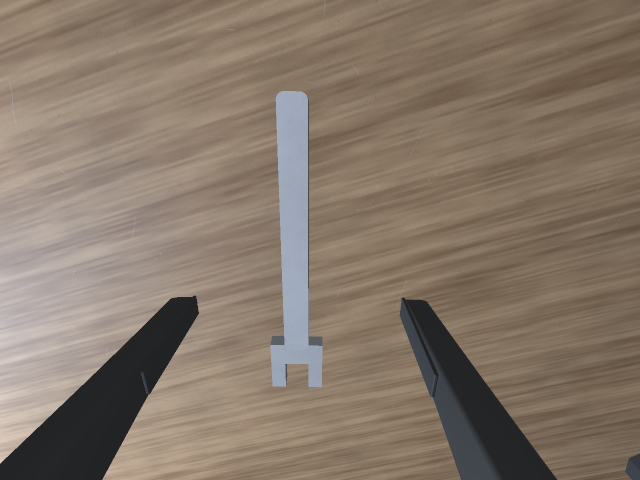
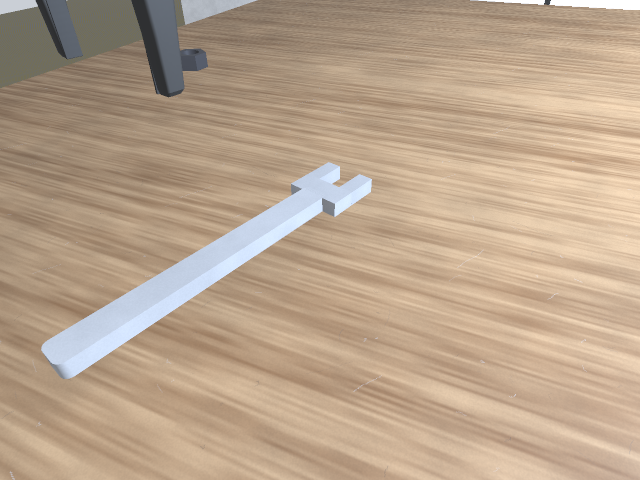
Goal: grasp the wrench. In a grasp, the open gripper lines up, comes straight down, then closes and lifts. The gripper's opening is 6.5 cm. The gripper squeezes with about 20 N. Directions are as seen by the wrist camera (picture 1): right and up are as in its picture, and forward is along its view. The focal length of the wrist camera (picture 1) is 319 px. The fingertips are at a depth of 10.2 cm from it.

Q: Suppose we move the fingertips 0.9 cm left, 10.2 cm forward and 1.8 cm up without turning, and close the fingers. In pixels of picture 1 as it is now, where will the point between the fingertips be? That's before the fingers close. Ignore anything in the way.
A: (296, 244)

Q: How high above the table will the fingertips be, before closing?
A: 0.6 cm

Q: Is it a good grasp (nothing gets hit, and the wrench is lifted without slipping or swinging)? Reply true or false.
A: true

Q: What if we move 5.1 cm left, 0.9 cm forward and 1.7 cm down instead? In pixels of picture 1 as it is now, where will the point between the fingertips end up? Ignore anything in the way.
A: (154, 350)

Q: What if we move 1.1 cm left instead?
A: (264, 305)

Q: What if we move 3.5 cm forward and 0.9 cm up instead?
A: (304, 268)

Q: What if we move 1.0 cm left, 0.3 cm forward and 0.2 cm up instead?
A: (268, 296)

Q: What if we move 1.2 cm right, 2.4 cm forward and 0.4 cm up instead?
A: (333, 281)

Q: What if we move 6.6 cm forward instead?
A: (306, 279)

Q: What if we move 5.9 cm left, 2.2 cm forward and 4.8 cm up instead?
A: (151, 169)
